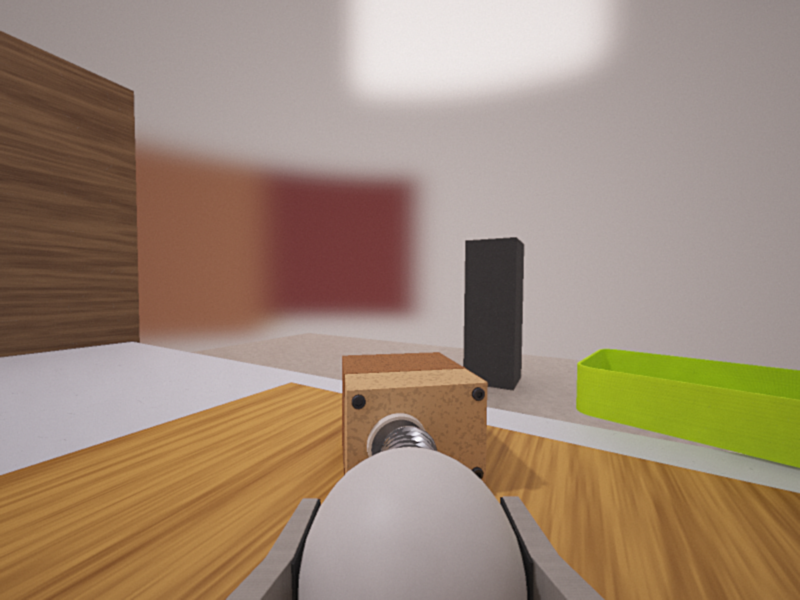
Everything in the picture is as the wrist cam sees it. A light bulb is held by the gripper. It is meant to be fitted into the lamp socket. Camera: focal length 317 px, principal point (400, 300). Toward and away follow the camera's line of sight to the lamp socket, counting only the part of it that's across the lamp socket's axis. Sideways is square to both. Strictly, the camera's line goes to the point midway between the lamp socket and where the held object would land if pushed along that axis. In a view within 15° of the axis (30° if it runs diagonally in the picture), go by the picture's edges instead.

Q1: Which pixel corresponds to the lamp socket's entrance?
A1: (398, 447)
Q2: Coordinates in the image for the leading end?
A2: (408, 452)
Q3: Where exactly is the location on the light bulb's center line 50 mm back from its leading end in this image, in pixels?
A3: (410, 538)
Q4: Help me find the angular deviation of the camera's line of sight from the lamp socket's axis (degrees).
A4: 29.3°
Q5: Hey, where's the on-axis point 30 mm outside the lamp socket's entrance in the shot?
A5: (414, 484)
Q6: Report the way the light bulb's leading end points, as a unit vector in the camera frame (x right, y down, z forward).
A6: [0.02, -0.03, 1.00]
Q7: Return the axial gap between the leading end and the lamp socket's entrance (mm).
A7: 10.2 mm
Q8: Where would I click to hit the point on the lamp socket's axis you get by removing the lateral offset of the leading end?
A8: (403, 458)
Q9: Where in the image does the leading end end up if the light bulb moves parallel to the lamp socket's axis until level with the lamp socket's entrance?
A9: (403, 441)
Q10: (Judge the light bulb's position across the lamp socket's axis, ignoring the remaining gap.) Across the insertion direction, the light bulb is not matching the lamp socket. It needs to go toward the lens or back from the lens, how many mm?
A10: Back from the lens, 1.3 mm.
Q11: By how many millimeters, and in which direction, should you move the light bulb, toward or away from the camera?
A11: 1.3 mm away from the camera
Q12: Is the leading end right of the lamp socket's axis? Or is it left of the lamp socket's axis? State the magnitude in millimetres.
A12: Right, 3.2 mm
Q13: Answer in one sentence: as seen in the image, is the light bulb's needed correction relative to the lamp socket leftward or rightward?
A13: Its needed correction is leftward.
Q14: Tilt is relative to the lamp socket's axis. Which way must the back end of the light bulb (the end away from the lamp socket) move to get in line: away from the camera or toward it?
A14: Away from the camera
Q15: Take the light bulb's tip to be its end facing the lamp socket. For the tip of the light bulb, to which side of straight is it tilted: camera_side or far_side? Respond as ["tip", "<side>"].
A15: ["tip", "far_side"]
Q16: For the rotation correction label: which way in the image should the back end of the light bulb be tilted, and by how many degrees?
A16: Right, 11.6°
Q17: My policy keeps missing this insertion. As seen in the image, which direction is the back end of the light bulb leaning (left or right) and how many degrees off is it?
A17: Left, 11.6 degrees
